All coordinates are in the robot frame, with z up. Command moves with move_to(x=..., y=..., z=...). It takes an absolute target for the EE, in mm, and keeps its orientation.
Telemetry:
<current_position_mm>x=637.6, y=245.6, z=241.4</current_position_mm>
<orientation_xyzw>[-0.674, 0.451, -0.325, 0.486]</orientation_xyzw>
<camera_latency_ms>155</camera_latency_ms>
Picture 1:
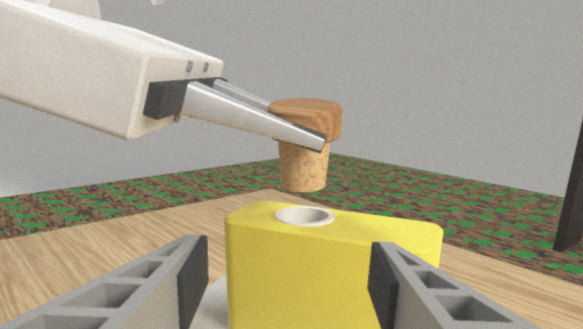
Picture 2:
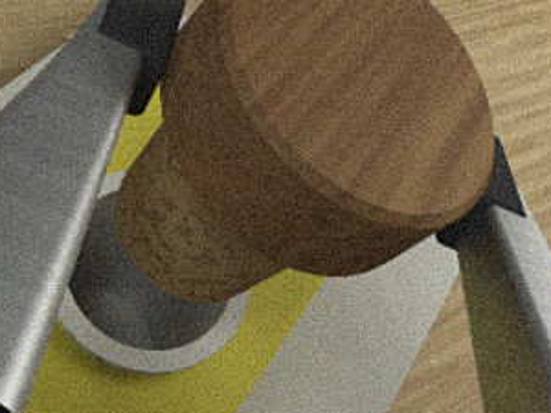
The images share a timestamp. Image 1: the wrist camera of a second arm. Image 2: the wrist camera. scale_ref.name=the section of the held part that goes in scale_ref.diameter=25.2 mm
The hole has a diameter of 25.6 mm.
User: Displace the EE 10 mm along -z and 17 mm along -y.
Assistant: move_to(x=637.6, y=228.6, z=231.4)
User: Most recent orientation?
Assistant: [-0.674, 0.451, -0.325, 0.486]
